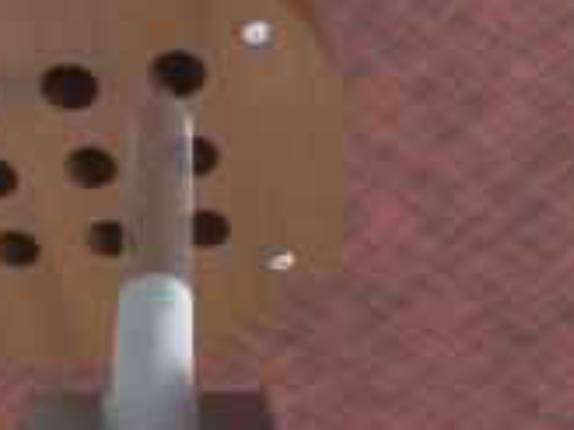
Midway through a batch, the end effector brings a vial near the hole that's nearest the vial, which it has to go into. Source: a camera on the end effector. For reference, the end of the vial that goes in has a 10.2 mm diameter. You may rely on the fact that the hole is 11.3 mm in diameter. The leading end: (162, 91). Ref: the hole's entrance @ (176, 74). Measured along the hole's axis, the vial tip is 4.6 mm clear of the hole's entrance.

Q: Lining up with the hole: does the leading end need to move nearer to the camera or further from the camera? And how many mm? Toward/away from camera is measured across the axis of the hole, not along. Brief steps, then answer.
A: Leading end at (162, 91), hole at (176, 74)
Gap along the axis ≈ 4.6 mm
Pushed straight in, it lands at (162, 76)
Its miss has a component of 1.7 px further from the camera
Scale that way ≈ 4.21 px/mm
Offset = 1.7 / 4.21 = 0.4 mm
=> 0.4 mm nearer
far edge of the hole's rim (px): (176, 98)
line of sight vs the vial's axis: 38°
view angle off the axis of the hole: 37°
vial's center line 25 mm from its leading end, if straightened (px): (161, 186)
